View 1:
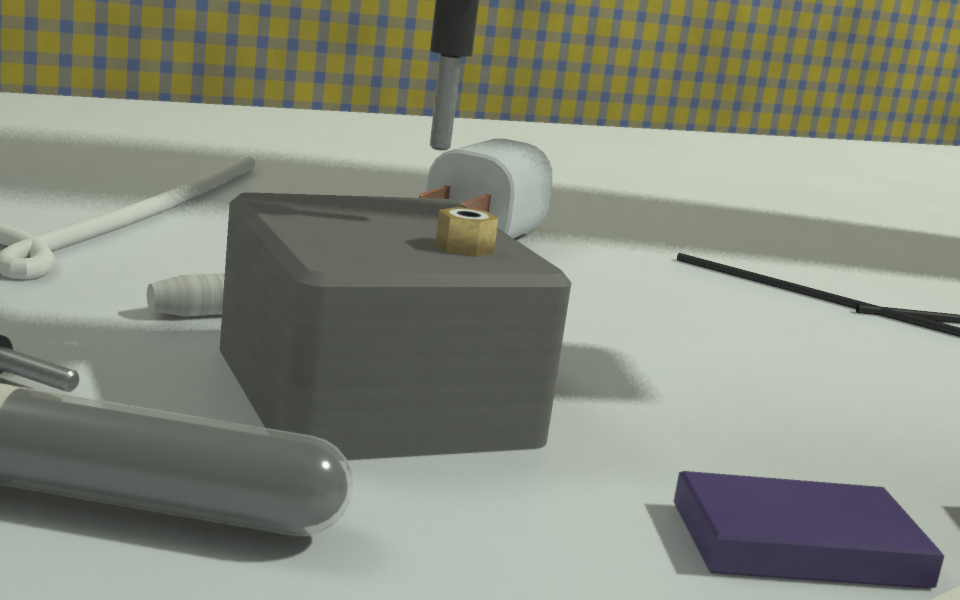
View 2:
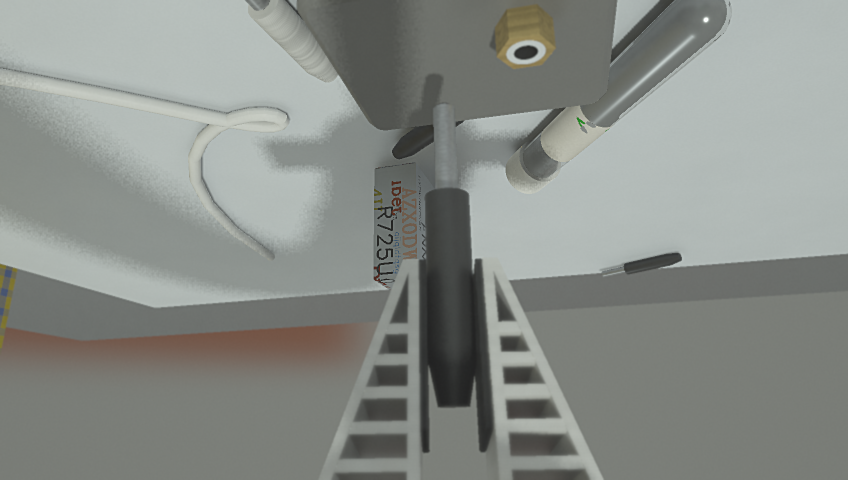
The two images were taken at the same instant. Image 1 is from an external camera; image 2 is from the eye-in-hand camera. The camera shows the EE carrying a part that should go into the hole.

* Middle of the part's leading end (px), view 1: (439, 149)
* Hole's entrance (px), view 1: (468, 214)
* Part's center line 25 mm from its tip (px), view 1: (455, 14)
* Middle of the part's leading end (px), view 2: (443, 106)
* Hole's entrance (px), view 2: (525, 52)
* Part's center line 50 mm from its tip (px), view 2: (453, 382)
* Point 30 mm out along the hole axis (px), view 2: (538, 204)
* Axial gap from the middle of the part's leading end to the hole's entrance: 8.6 mm
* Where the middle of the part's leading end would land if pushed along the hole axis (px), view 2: (442, 66)
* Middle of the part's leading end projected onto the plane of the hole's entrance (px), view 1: (434, 193)
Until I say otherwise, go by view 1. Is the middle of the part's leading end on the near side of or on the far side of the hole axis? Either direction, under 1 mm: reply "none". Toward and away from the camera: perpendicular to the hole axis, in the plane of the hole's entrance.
Far side
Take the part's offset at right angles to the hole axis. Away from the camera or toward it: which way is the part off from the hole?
away
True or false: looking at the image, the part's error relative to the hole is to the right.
False
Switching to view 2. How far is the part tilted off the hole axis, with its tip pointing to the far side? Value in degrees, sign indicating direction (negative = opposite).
0
